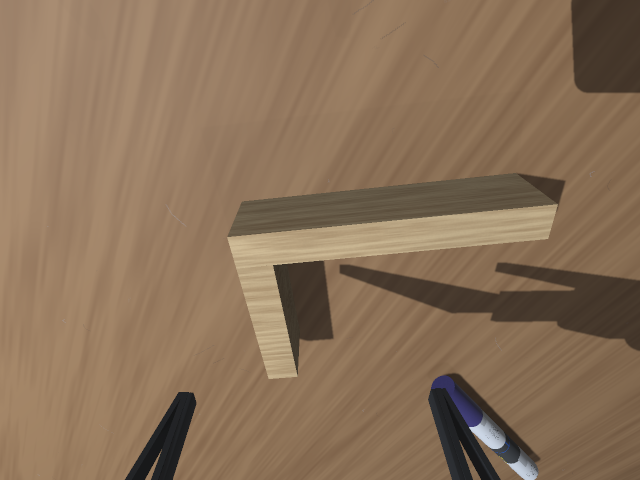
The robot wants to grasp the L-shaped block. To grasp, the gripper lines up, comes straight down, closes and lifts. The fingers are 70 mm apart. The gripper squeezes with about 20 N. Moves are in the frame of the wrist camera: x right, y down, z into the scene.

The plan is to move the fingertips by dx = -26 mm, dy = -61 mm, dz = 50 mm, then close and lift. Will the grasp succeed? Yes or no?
No

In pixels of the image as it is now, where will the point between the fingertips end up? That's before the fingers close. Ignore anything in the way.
[255, 208]

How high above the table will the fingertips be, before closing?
8 mm
